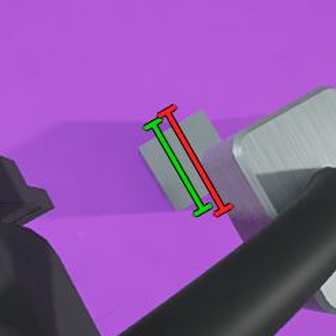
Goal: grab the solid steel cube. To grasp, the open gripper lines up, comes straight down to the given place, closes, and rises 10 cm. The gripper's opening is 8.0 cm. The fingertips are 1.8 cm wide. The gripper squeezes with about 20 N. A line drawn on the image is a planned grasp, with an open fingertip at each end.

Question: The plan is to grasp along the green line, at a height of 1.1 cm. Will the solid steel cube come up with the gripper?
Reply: Yes
